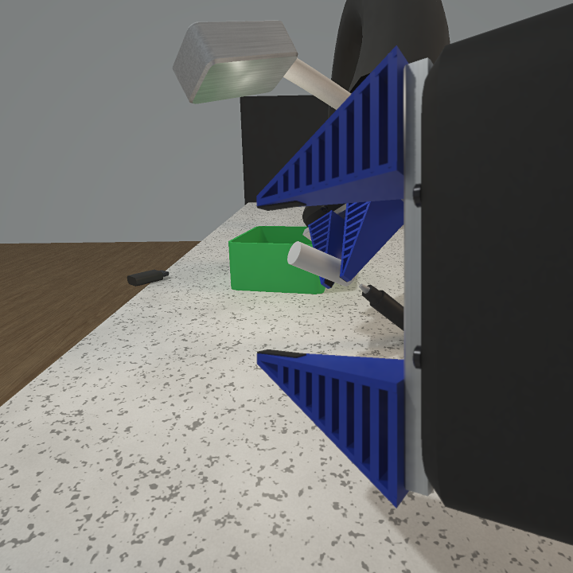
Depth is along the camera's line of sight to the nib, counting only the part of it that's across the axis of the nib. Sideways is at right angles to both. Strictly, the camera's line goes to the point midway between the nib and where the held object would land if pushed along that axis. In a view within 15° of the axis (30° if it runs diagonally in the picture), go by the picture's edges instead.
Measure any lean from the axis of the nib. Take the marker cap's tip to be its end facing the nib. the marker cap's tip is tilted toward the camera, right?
no
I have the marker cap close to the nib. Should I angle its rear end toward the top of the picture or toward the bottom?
Top
